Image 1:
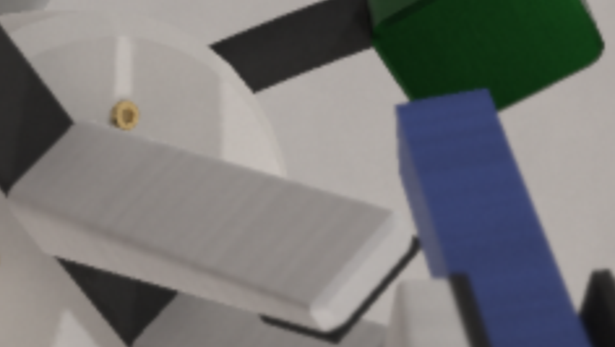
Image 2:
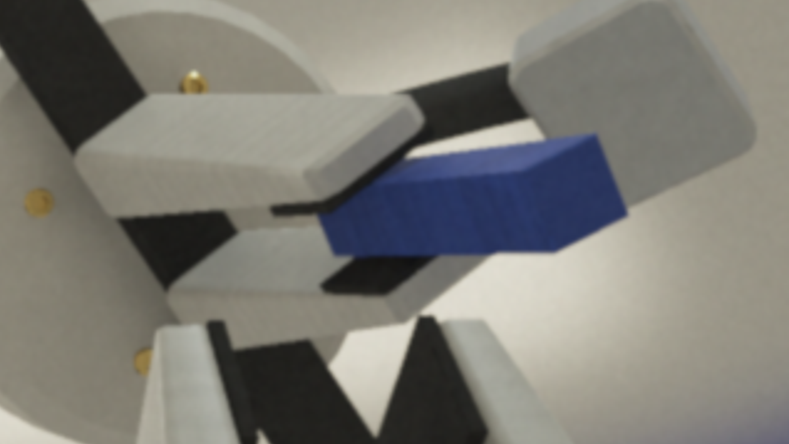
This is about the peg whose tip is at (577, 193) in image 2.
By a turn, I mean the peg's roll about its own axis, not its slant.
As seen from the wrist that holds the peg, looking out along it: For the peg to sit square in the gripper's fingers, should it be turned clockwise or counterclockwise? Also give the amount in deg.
11 deg clockwise
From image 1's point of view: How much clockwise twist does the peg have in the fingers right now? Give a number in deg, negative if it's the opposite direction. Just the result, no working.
-11
